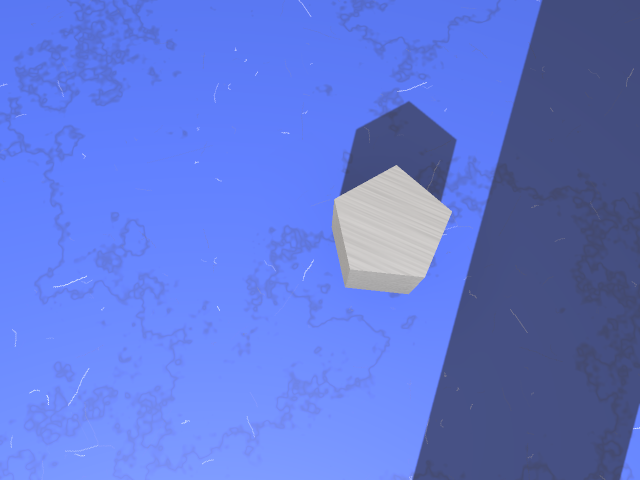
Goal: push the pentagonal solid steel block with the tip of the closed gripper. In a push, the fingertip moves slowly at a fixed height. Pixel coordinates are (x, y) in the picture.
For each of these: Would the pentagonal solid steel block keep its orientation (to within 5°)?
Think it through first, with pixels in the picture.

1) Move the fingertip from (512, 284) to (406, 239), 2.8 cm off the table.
Center of mass: (385, 237)
Looking along the push, its line passes 0.1 cm right of the center of mass.
That leaves almost no lever to turn it.
Answer: Yes
